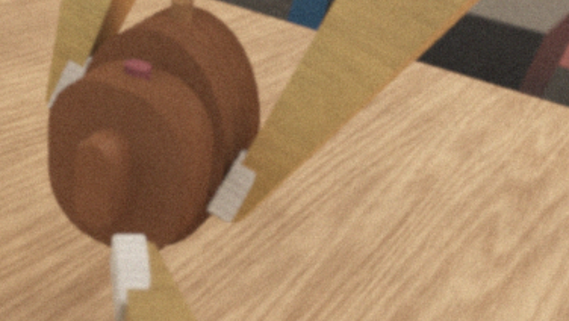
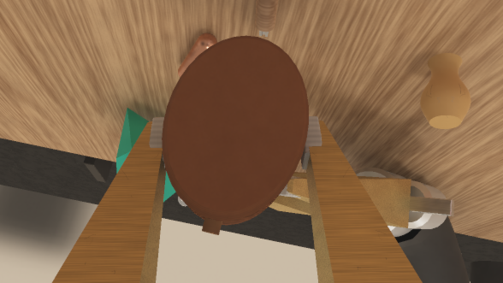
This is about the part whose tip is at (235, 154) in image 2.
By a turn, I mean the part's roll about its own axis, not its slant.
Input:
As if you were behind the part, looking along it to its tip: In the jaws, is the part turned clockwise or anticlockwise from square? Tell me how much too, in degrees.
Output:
14° clockwise
